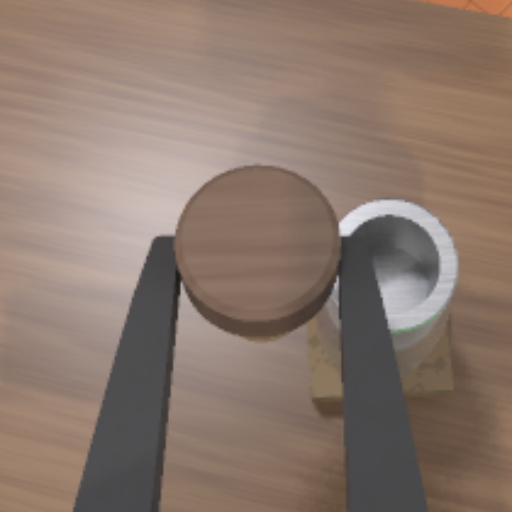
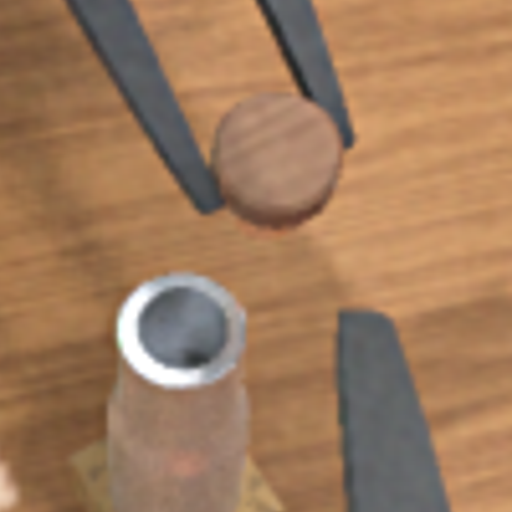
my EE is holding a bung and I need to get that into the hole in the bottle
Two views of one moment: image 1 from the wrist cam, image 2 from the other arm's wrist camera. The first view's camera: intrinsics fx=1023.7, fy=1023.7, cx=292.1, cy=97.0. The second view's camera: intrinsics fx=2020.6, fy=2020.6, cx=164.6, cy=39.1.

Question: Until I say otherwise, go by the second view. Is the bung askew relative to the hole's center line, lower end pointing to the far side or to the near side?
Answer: Far side

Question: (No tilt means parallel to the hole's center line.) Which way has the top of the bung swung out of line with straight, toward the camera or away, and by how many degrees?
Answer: Toward the camera, 9°

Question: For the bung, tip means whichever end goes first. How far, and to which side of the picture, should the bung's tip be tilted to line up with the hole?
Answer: 3° to the right

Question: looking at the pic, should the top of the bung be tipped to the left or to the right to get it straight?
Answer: left

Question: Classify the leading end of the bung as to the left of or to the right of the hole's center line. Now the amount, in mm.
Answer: 12 mm right

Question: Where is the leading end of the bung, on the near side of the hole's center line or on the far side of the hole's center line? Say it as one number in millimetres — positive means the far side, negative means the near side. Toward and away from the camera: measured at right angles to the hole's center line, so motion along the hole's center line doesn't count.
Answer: 17

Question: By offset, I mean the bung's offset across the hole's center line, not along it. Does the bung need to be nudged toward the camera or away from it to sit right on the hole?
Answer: Toward it
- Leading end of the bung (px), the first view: [262, 299]
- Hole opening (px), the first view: [390, 263]
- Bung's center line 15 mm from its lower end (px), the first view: [259, 261]
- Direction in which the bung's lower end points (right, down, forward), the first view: [0.00, 0.50, 0.87]
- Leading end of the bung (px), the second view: [264, 205]
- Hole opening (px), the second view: [182, 328]
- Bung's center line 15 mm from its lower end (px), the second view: [273, 170]
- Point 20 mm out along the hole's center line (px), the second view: [184, 268]
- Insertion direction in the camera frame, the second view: [-0.01, 0.58, 0.81]
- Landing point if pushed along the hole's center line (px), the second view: [259, 246]
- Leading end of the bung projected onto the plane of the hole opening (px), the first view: [268, 314]

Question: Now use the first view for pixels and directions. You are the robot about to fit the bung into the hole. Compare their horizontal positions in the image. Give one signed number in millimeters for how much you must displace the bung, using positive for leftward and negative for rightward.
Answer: -19 mm

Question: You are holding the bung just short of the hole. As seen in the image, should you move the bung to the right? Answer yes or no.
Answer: Yes

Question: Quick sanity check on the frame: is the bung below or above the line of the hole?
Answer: Below

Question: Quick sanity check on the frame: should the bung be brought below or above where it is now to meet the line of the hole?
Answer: Above
